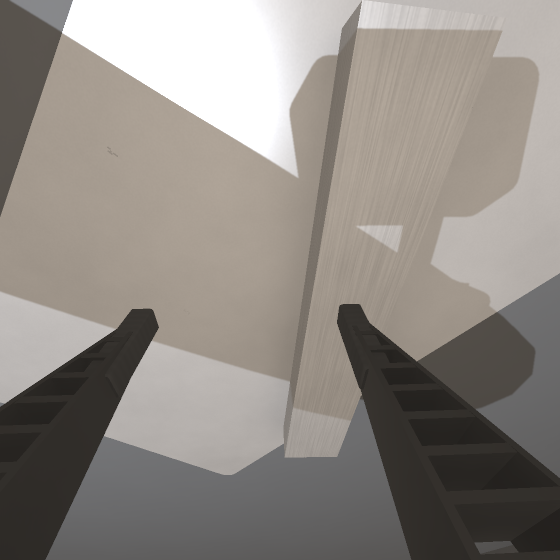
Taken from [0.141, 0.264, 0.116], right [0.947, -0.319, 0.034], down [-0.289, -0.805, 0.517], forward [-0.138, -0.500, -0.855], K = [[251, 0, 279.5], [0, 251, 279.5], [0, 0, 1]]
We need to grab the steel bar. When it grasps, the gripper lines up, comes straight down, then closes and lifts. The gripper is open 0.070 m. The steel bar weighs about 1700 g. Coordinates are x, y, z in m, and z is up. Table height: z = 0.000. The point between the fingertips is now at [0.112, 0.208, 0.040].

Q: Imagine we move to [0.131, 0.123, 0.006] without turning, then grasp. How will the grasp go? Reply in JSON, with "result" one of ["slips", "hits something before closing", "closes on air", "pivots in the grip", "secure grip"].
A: {"result": "pivots in the grip"}

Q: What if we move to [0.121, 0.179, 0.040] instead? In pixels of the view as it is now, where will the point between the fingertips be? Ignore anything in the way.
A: [293, 359]

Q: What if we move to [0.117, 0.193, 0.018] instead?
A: [273, 306]
